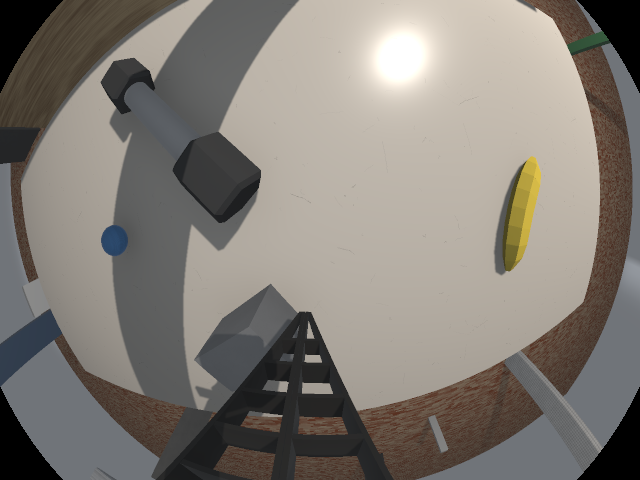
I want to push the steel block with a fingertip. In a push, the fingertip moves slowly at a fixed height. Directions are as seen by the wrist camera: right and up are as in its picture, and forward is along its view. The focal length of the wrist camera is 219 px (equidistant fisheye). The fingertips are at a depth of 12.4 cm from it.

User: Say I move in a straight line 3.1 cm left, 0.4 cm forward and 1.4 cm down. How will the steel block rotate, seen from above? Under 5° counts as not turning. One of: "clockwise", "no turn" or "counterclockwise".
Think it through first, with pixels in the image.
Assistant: The push goes from [305, 315] to [257, 331].
In the image, it goes mostly left.
The center of mass is at [250, 338]. Projected to the push's height, it's at [244, 351].
The push's line passes above the center of mass.
Pushing left, above the center of mass, turns it counterclockwise.
Answer: counterclockwise

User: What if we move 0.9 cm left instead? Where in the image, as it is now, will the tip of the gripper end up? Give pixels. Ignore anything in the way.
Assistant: [290, 315]

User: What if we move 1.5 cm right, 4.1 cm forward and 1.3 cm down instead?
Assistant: [327, 313]

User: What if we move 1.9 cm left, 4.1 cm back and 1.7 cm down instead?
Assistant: [259, 377]
